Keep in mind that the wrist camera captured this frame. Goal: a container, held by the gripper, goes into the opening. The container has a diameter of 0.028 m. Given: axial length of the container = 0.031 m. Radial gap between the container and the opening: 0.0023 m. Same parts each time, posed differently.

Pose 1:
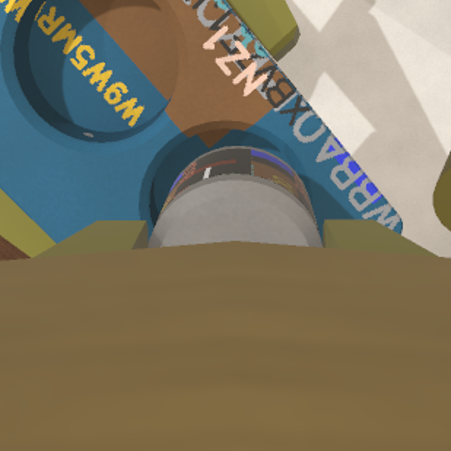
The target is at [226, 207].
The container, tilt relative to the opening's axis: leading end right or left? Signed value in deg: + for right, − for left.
3
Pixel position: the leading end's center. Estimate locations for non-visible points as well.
[238, 215]
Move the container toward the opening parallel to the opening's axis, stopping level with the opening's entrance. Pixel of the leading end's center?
[236, 198]

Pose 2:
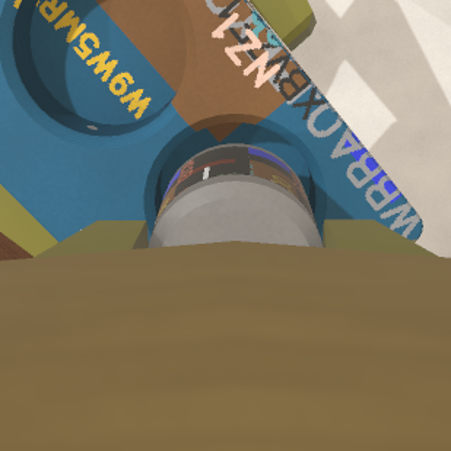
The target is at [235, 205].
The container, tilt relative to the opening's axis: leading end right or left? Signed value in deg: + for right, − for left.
0
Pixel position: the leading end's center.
[235, 212]
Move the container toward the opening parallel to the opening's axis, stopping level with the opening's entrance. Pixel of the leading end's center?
[235, 205]

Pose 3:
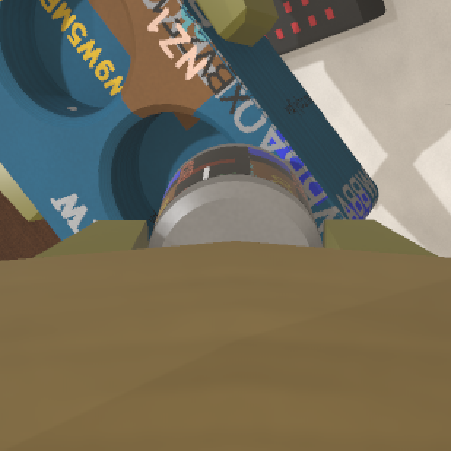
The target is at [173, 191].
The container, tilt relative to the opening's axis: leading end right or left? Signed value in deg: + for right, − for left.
-22
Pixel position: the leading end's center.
[235, 212]
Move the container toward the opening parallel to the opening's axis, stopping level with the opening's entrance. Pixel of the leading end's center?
[248, 202]

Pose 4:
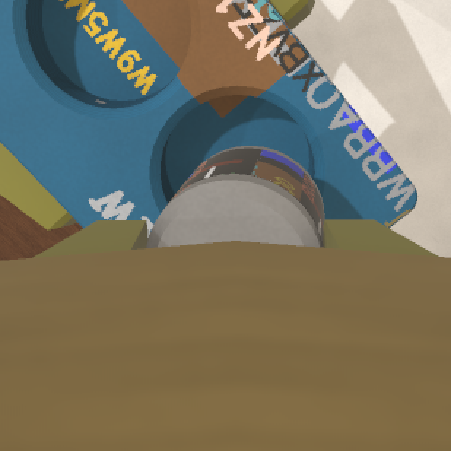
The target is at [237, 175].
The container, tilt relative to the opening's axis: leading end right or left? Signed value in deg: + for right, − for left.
7
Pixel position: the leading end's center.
[252, 215]
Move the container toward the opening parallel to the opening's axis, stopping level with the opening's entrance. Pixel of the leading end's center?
[250, 198]

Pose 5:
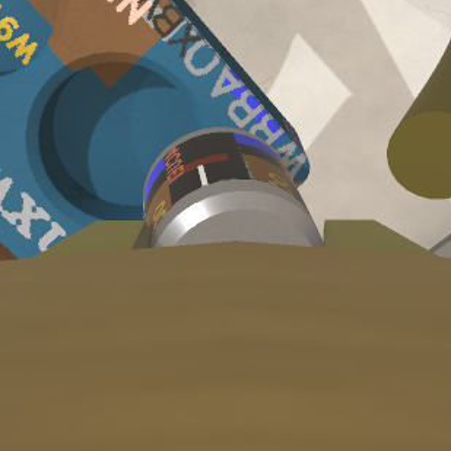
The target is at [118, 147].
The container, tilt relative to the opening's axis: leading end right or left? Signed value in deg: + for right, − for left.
-8
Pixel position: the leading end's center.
[216, 193]
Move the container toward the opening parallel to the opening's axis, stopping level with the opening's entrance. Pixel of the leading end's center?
[217, 182]

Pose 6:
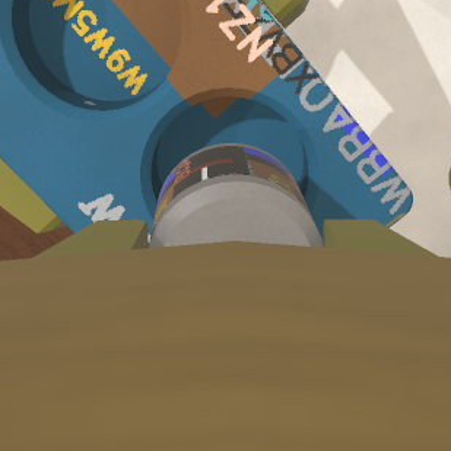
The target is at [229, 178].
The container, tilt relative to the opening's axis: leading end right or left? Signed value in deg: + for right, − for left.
-2
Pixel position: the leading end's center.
[229, 212]
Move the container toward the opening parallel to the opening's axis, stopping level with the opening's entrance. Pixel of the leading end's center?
[230, 198]

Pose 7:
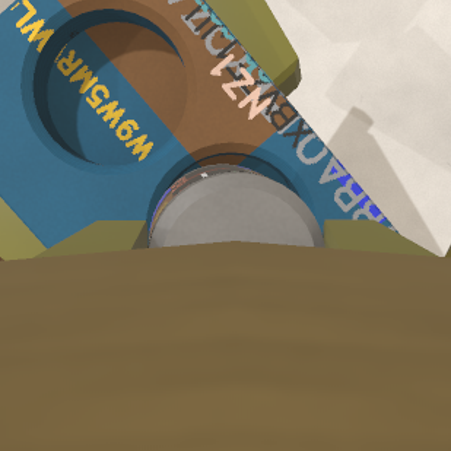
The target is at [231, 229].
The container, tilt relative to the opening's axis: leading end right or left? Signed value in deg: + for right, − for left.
-5
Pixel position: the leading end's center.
[221, 235]
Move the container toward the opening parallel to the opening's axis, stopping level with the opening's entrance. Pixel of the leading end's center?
[221, 231]

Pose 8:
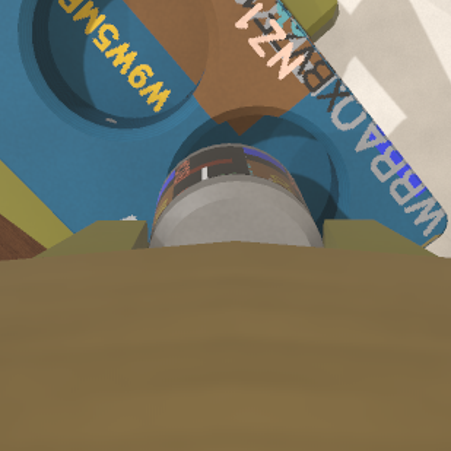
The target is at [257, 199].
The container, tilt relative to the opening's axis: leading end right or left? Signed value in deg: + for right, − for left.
-3
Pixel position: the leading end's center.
[229, 212]
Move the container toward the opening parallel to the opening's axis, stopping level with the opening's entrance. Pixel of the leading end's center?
[229, 208]
